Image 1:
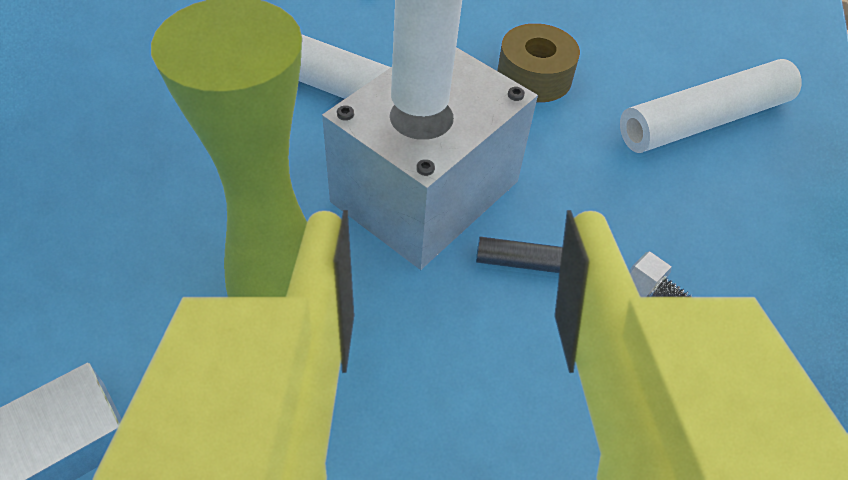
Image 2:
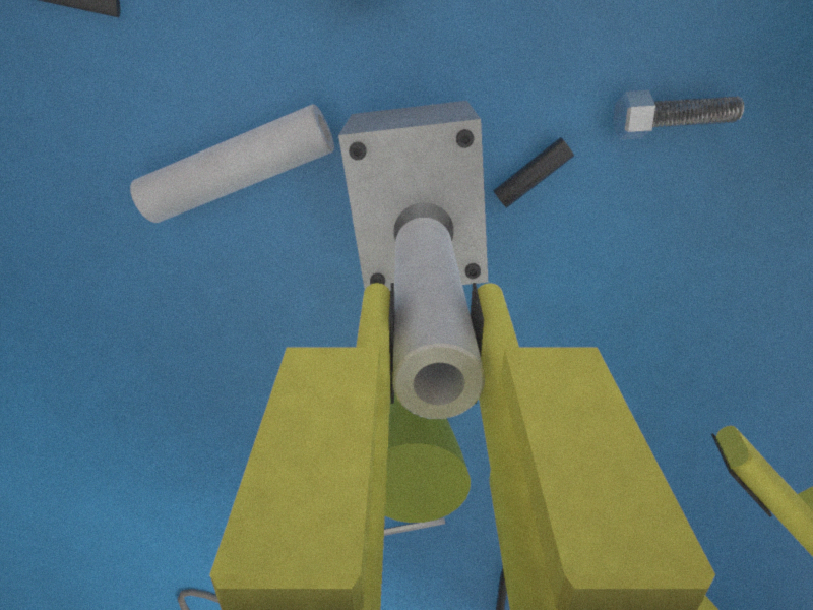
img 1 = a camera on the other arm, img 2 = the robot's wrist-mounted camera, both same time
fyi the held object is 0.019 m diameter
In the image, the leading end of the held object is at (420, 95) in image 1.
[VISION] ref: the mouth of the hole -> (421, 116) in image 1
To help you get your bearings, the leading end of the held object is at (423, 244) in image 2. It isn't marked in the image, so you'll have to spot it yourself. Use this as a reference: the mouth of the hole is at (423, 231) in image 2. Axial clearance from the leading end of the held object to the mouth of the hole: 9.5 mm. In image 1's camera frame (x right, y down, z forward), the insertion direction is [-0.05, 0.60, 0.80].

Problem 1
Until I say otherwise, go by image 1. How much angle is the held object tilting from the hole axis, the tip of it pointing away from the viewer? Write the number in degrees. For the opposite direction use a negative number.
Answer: 0

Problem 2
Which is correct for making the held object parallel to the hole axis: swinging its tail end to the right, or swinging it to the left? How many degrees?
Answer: 1 deg left

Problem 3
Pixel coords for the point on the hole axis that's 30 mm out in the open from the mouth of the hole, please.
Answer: (426, 43)

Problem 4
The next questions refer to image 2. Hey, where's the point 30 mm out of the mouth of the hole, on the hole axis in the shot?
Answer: (426, 266)

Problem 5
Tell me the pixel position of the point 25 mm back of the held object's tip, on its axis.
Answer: (426, 273)

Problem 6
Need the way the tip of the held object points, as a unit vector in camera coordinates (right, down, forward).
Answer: [-0.01, -0.46, 0.89]

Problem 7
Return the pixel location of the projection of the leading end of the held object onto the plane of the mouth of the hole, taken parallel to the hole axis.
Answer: (422, 234)

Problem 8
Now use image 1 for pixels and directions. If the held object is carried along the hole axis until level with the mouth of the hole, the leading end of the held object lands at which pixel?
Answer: (418, 117)

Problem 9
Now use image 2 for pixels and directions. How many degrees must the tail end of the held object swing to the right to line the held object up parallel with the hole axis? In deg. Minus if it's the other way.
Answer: -1
